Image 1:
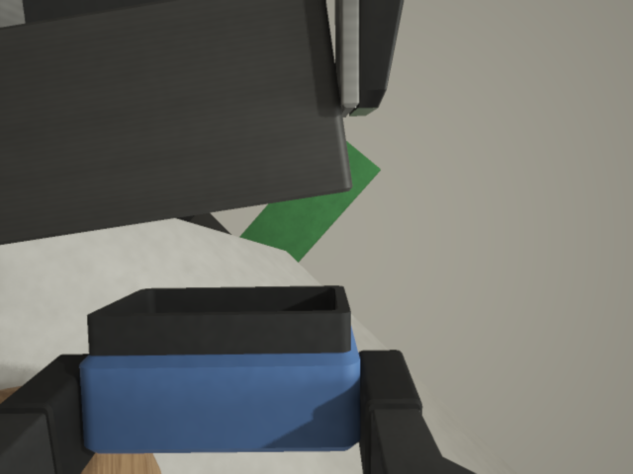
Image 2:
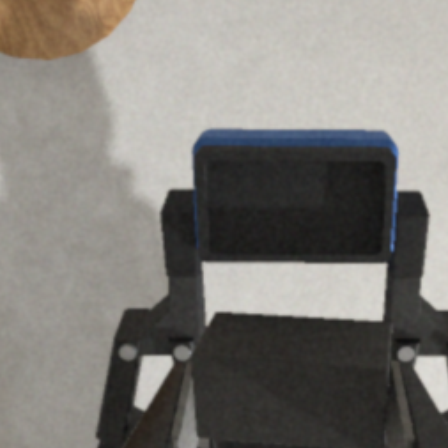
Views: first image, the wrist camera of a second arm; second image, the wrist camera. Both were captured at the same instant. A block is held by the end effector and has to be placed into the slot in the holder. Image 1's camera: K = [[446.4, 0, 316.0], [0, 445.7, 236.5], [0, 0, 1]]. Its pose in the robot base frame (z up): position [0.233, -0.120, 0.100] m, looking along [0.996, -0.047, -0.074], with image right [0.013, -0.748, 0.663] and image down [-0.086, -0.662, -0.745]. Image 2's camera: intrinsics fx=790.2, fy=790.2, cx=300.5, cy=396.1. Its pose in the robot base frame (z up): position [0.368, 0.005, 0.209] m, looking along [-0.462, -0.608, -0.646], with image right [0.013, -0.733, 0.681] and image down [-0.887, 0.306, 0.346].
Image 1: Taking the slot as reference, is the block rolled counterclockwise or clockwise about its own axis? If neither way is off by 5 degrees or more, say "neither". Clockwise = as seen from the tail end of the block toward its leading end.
neither
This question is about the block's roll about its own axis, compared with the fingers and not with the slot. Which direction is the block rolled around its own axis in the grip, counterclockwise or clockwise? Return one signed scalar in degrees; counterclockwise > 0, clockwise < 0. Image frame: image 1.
0.2
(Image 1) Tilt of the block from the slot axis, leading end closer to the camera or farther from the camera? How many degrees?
1.7 degrees farther
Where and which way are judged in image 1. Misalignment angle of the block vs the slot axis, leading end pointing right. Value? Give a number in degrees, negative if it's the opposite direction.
8.4
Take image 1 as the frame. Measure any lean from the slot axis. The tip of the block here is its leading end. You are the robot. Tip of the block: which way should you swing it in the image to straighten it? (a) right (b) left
b
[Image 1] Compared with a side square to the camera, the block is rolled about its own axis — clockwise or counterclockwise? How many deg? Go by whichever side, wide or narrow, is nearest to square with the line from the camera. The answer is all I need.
15.8 degrees clockwise
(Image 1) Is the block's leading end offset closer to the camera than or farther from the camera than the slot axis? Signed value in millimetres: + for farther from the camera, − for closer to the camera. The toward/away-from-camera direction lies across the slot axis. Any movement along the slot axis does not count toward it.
-29
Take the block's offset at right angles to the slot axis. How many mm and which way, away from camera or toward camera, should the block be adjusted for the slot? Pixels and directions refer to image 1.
29 mm away from the camera.
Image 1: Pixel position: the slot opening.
(231,298)
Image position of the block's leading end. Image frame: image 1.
(195,211)
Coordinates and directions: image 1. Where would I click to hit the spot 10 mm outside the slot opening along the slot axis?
(230,249)
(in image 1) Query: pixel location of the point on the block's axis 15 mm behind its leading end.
(173,96)
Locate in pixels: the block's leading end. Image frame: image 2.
(301,355)
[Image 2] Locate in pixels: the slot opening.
(295,208)
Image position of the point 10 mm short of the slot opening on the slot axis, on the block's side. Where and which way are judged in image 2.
(295,219)
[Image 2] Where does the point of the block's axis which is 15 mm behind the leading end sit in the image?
(293,387)
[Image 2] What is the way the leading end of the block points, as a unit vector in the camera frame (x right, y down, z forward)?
[0.13, -0.50, 0.86]
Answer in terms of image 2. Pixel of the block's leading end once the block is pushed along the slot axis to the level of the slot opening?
(301,327)
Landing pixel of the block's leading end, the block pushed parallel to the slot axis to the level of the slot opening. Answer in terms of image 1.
(200,345)
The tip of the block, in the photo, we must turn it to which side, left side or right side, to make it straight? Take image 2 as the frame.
left
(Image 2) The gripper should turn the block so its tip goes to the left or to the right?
So the tip goes to the left.
